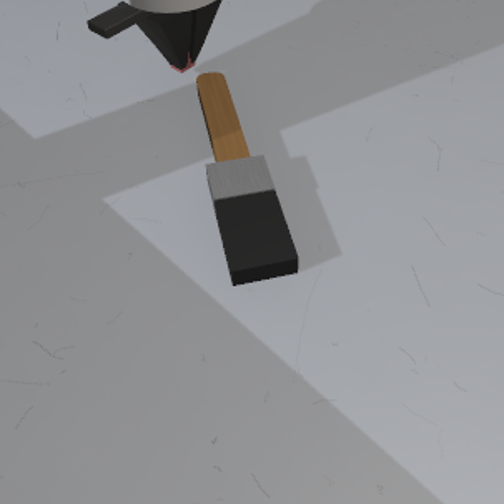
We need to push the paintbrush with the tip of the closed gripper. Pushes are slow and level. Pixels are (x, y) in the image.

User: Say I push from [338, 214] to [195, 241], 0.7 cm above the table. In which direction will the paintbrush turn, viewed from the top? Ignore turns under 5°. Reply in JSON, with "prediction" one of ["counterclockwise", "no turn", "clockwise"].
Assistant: {"prediction": "clockwise"}
